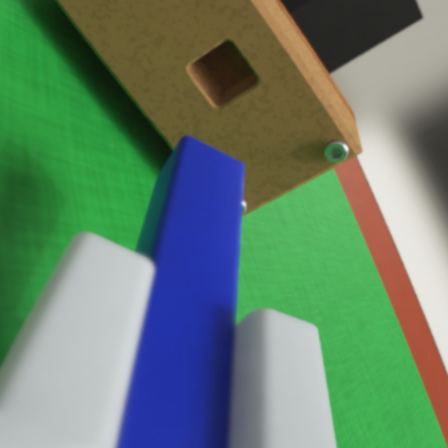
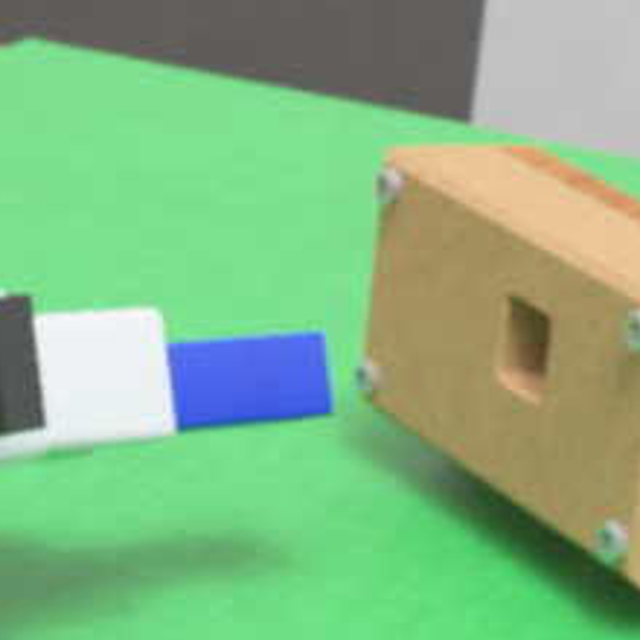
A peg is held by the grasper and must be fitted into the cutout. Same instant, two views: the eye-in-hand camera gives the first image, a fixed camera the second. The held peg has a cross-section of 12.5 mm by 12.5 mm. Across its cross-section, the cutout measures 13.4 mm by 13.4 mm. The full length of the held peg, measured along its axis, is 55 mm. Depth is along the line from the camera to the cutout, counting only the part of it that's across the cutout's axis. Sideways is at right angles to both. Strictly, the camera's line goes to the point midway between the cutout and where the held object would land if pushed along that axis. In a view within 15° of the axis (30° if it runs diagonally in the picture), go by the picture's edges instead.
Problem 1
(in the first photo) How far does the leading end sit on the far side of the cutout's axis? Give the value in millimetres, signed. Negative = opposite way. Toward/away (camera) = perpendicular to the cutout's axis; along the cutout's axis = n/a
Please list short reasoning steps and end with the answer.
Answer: The first photo: leading end at (199, 174), cutout at (222, 75)
The second photo: leading end at (306, 377), cutout at (523, 348)
Let g be the gap along the axis, d the offset away from the first photo's camera, and s the offset to the right in the first photo
s ≈ 3.2 mm
In the first photo it looks 17.7 mm out along the axis: 0.36 g + 0.93 d - 0.03 s = 17.7
In the second photo it looks 32.2 mm out along the axis: 0.86 g - 0.13 d - 0.49 s = 32.2
Solving: g = 39.8 mm, d = 3.7 mm
=> 3.7
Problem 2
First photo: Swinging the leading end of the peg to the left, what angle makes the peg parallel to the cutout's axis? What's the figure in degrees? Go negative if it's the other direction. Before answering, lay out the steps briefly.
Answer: Leading end at (199, 174)
30 mm back along its center line: (175, 310)
If it were straight, that would be at (157, 295)
The difference has a component of 22.4 px to the right
At about 7.79 px/mm, that's 22.4 / 7.79 = 2.9 mm
Its tail end leans asin(2.9 / 30) = 6° that way, so its leading end points to the left
=> -6
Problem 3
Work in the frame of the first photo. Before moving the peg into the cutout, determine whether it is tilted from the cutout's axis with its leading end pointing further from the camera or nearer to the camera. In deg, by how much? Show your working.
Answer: If it were straight, the peg would be seen about 33° from end-on
It's seen about 37° from end-on
Its tail end leans 37 - 33 = 4° further from the camera, so its leading end points nearer to the camera
=> 4° nearer
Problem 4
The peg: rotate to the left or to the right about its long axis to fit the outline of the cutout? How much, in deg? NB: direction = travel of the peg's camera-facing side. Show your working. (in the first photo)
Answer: Across its leading end, its midline runs from (168, 159) to (230, 189)
Matched to the cutout, that would run from (177, 150) to (220, 197)
So it's rolled about 24° to the left
=> 24° right
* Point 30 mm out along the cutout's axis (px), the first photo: (200, 126)
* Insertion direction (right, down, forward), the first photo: [0.08, -0.44, 0.89]
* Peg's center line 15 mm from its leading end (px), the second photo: (219, 384)
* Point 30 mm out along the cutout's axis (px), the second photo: (350, 355)
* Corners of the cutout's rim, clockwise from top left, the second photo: (507, 294), (550, 319), (539, 403), (497, 376)
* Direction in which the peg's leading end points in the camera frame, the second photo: [0.80, -0.10, 0.60]
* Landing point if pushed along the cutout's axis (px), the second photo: (537, 367)
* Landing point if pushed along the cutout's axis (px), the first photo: (229, 93)
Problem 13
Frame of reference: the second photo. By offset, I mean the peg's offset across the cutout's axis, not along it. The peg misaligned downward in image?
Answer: Yes
